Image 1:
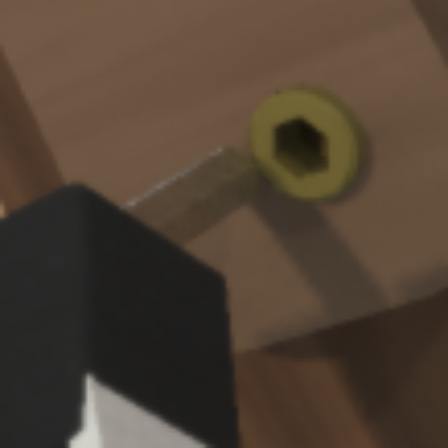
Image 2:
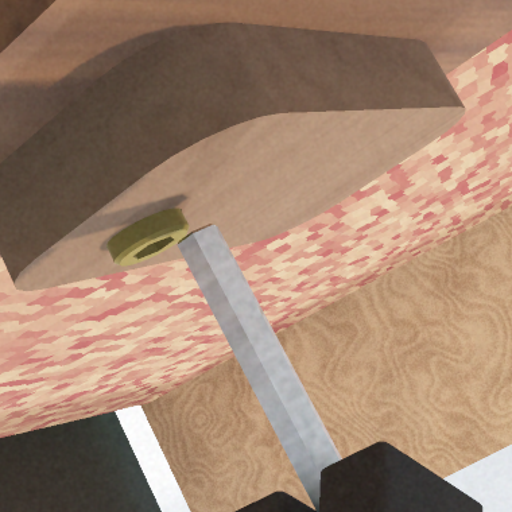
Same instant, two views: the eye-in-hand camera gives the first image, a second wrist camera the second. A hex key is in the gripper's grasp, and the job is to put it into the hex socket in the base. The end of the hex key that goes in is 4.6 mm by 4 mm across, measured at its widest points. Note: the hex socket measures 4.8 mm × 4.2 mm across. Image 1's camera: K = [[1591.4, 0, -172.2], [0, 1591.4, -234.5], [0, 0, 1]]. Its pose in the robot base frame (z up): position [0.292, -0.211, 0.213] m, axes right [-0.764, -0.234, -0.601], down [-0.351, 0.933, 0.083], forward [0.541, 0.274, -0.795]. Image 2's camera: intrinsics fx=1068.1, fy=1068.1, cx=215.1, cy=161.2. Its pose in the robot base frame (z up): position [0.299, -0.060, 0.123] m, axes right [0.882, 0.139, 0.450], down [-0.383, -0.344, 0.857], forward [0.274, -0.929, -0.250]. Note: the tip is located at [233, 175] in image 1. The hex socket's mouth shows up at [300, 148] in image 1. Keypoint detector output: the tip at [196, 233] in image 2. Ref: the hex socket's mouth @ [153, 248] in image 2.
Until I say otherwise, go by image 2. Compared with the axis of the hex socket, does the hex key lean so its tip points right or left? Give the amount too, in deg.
1 degree left
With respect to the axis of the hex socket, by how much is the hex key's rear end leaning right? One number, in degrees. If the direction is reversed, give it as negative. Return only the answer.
1
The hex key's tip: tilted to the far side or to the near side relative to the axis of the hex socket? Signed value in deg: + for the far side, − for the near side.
-1
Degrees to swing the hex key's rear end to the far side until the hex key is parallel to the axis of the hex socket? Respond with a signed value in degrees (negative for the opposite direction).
-1
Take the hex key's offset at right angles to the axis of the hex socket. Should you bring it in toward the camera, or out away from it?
Out away from it
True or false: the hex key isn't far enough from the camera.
True
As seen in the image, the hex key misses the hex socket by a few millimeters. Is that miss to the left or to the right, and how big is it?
To the right, 4.3 mm
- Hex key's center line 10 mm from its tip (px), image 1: [174, 213]
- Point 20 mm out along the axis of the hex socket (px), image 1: [184, 234]
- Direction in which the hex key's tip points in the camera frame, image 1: [0.61, -0.06, 0.79]
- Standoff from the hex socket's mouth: 1.2 mm
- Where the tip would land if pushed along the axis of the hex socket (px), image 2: [190, 222]
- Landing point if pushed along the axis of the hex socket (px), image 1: [240, 170]
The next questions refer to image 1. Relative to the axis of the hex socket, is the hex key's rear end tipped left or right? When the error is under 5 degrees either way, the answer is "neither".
neither
